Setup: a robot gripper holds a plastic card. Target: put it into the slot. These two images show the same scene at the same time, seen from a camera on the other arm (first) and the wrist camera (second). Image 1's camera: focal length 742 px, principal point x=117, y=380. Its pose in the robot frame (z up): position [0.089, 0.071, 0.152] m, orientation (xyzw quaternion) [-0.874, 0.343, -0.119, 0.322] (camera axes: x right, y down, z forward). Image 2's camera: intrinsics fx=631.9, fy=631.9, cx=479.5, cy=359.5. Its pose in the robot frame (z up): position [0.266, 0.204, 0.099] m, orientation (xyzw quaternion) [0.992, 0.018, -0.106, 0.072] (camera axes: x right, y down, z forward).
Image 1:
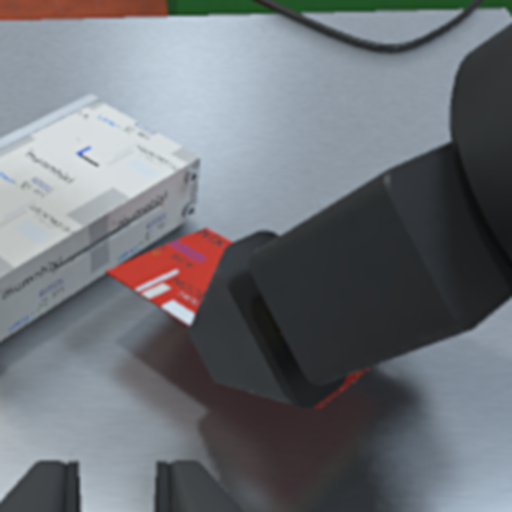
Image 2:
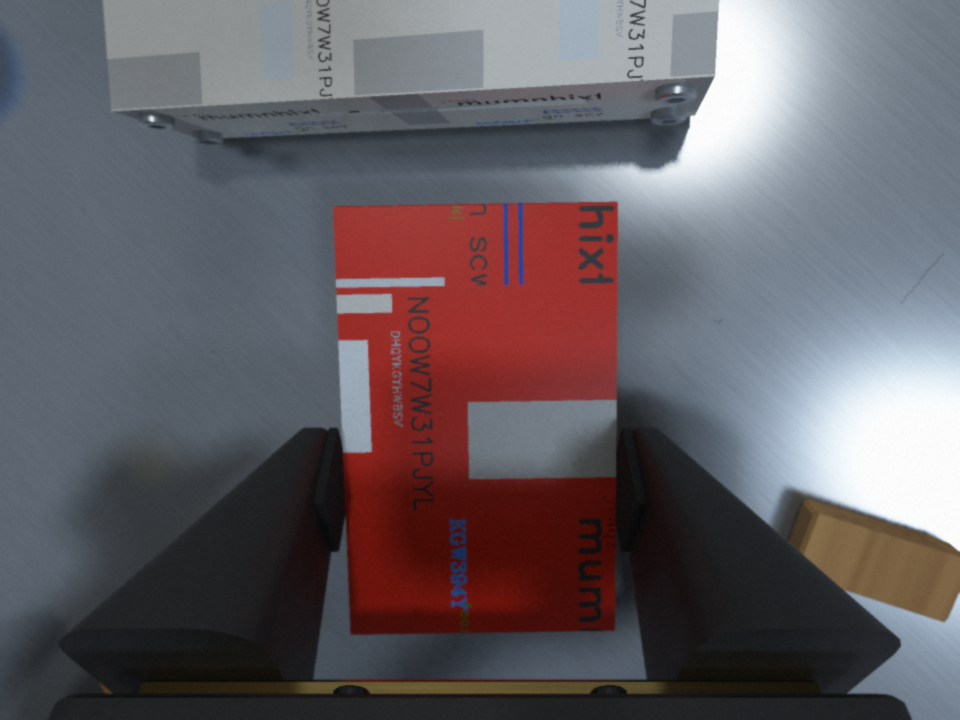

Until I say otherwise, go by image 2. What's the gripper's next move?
Turn the plastic card 12 deg counterclockwise, as seen from its tail end. Shift the plastic card 7.2 mm left and 2.4 mm to the far side. Then push it straight in.
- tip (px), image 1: x=158, y=248
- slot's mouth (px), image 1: x=109, y=236
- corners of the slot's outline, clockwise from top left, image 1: x=52, y=269, x=160, y=202, x=160, y=206, x=53, y=273
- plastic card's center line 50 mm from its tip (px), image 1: x=270, y=314
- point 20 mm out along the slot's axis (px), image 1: x=147, y=262
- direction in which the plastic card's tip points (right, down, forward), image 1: [-0.71, -0.51, 0.49]
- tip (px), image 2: x=475, y=204
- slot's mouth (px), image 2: x=437, y=109
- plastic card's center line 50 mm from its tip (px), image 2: x=479, y=460
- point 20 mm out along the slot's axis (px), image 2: x=437, y=216
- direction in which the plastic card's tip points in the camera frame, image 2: [-0.02, -0.99, -0.11]
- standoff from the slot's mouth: 17.8 mm
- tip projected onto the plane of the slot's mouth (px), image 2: x=475, y=106
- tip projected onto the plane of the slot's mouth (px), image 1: x=124, y=226

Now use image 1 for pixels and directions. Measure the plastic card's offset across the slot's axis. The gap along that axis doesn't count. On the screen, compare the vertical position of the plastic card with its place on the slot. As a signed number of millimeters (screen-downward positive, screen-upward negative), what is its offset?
-6.1 mm

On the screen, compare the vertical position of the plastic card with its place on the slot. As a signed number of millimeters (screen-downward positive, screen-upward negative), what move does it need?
+6.1 mm
